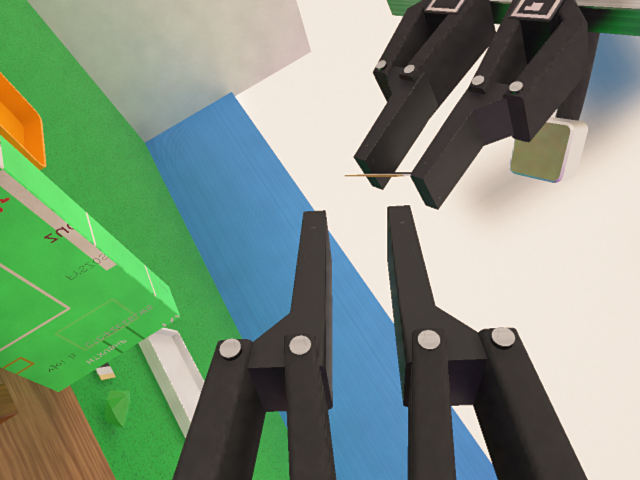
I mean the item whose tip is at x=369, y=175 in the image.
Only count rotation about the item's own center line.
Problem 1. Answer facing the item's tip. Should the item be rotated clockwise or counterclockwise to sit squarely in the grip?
Clockwise

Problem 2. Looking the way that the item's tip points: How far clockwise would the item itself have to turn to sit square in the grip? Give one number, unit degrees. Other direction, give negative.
-15
